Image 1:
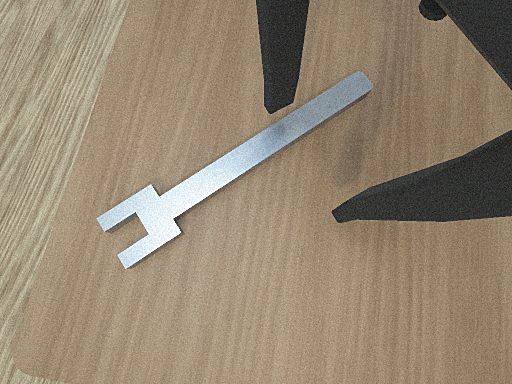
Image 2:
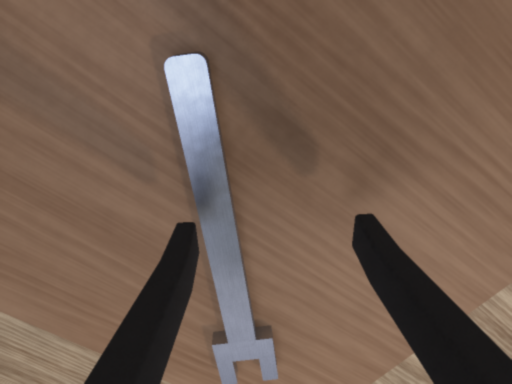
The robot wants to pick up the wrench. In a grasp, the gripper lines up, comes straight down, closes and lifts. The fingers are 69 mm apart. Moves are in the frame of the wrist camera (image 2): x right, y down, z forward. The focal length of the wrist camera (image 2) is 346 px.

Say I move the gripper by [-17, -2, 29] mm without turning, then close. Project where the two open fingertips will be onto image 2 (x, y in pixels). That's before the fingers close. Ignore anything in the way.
[173, 227] and [305, 221]

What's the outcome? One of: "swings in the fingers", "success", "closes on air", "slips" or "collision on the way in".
success

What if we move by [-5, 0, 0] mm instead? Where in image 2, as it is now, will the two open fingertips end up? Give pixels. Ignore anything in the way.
[187, 238] and [343, 231]
